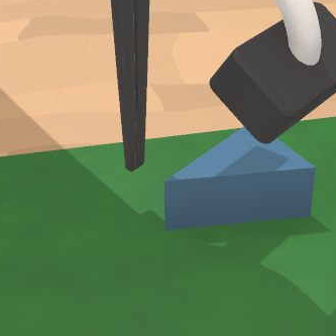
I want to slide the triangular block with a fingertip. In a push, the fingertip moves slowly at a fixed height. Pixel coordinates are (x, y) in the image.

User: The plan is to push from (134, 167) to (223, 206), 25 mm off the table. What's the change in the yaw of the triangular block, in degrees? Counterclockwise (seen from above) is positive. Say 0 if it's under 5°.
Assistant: 37
